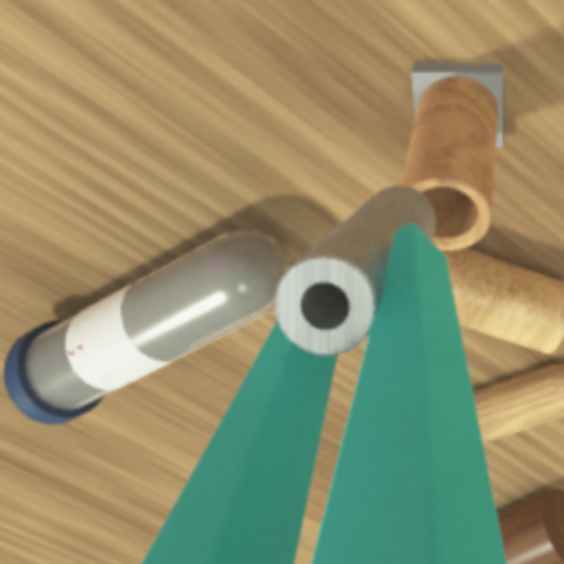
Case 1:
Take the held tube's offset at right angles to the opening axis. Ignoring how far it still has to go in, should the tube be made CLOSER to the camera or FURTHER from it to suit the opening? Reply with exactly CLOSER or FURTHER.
FURTHER
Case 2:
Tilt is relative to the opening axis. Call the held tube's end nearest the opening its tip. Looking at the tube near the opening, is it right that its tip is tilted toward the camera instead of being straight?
No
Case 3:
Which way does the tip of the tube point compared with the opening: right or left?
Right
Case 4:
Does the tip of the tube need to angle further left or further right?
Further left
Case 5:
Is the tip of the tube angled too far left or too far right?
Too far right
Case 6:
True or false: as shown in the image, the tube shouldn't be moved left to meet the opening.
True
